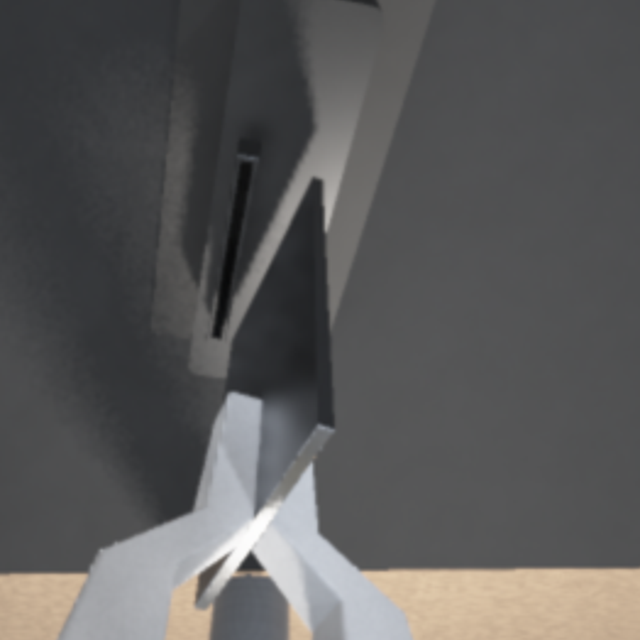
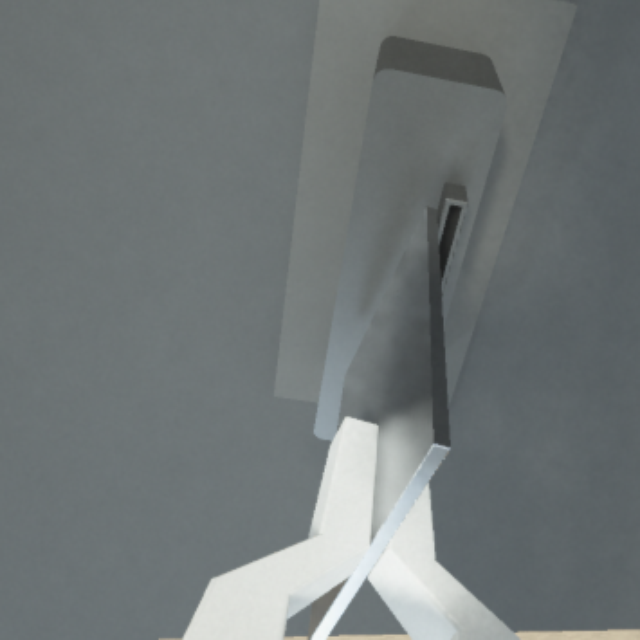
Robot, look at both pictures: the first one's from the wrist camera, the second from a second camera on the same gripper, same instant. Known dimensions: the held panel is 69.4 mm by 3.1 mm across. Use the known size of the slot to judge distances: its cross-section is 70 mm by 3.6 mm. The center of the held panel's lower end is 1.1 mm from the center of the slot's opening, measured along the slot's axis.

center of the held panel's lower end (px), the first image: (273, 267)
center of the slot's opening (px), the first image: (230, 259)
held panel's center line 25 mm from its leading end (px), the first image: (268, 327)
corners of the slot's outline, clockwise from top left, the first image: (240, 160), (253, 162), (221, 339), (210, 338)
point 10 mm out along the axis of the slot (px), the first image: (226, 281)
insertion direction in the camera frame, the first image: [0.00, -0.53, 0.85]
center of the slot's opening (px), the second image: (430, 302)
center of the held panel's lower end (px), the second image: (386, 299)
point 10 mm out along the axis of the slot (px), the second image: (430, 324)
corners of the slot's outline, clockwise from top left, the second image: (449, 204), (462, 206), (413, 384), (403, 383)
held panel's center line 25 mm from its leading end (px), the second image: (382, 358)
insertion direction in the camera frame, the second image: [0.00, -0.49, 0.87]
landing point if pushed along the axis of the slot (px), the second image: (386, 297)
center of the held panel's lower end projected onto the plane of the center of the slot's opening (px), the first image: (273, 265)

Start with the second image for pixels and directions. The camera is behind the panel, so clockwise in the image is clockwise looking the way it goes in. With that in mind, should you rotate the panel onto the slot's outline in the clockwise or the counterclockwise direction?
Rotate it in the counterclockwise direction.

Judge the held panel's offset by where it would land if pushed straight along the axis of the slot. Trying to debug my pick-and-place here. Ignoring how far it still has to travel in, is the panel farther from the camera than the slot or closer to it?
Closer

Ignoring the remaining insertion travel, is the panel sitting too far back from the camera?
No.
